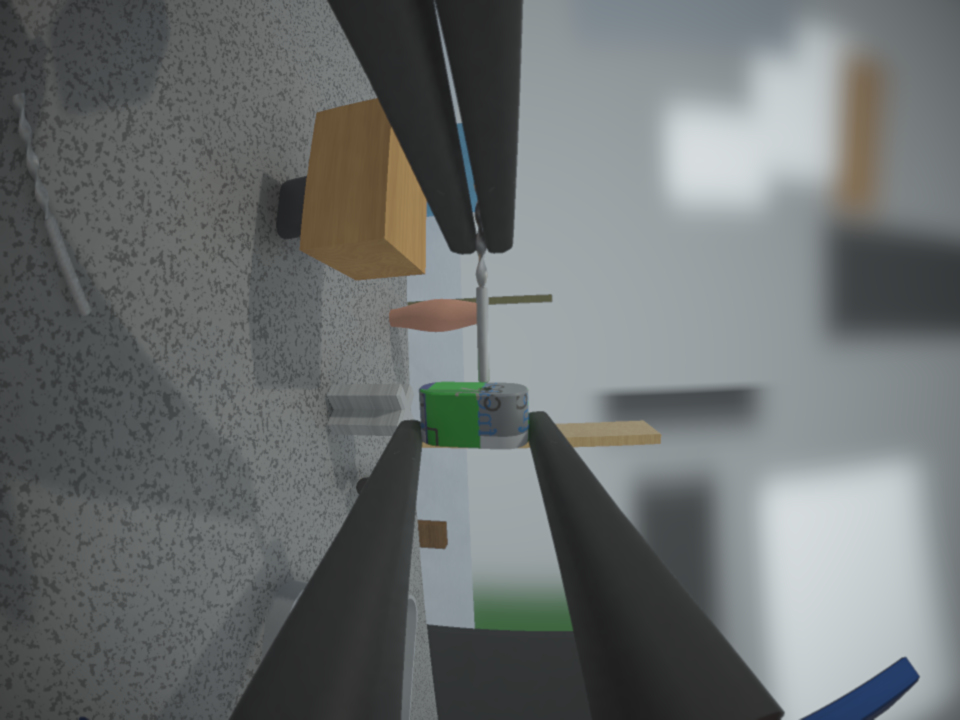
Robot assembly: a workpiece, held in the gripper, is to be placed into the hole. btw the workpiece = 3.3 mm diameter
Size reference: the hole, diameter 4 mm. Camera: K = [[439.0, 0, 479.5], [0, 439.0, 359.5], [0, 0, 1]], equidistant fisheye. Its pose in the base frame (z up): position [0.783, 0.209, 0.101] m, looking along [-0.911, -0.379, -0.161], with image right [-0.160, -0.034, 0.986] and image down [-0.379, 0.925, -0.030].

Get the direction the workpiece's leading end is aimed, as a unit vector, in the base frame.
[-0.54, 0.84, -0.04]

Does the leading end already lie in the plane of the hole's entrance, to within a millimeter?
No

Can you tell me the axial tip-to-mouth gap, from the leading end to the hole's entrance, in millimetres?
2.8 mm

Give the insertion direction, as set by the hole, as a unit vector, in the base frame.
[-0.54, 0.84, -0.04]

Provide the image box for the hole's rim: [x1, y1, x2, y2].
[477, 387, 491, 390]

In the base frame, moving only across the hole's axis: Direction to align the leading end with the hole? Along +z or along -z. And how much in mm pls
-z, 0.3 mm

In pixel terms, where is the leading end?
(483, 381)

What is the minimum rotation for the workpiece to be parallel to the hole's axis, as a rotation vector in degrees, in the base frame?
[0, 0, 0]

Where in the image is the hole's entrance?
(484, 388)

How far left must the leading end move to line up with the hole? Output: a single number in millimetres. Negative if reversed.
-0.2

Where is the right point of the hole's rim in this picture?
(491, 388)

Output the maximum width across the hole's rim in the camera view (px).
14 px

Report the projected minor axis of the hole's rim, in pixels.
3 px

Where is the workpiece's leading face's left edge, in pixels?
(478, 381)

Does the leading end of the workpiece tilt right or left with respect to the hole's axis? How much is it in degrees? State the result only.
0°

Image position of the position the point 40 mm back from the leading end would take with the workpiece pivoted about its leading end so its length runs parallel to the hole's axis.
(480, 235)

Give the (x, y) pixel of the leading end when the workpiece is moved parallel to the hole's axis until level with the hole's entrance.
(484, 391)

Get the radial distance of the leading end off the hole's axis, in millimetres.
3.0 mm
